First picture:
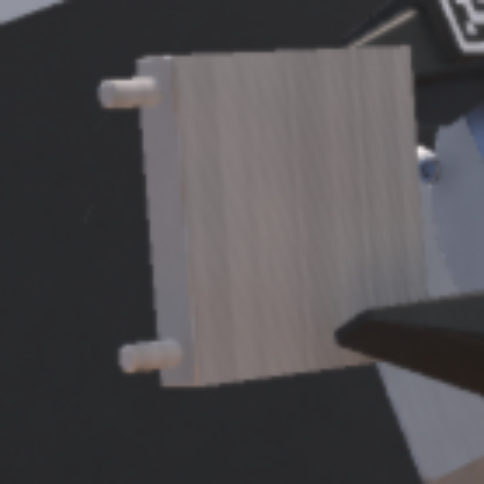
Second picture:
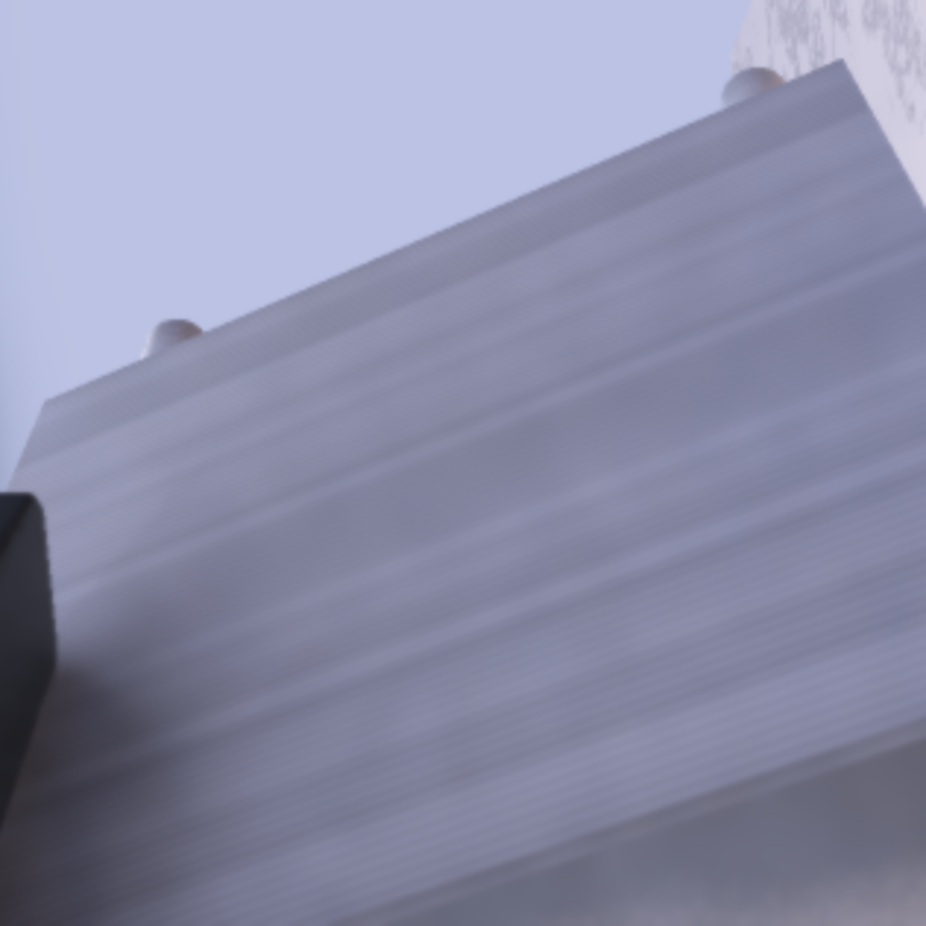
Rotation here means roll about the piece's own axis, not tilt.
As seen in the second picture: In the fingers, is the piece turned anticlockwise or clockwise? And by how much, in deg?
anticlockwise, 25 deg

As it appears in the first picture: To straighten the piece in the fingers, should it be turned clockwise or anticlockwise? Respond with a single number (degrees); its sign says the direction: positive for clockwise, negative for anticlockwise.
-25

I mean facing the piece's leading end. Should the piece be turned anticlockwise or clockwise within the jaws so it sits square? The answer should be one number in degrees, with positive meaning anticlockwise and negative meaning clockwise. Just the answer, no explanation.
25

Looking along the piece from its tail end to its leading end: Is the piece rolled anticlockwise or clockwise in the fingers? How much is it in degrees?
anticlockwise, 25 deg
